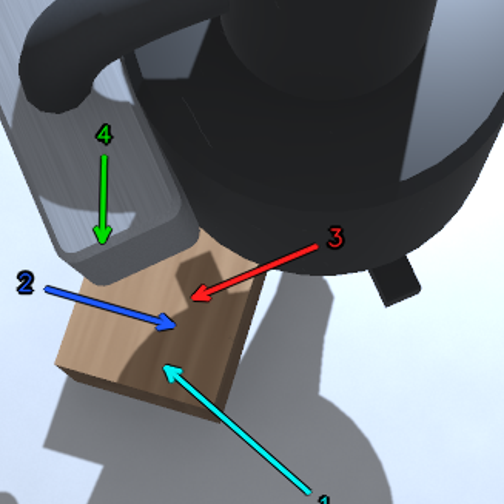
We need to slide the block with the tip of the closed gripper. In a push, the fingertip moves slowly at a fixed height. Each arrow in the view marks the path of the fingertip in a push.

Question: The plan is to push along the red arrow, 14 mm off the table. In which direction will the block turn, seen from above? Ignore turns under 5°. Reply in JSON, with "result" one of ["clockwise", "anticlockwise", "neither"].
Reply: {"result": "anticlockwise"}
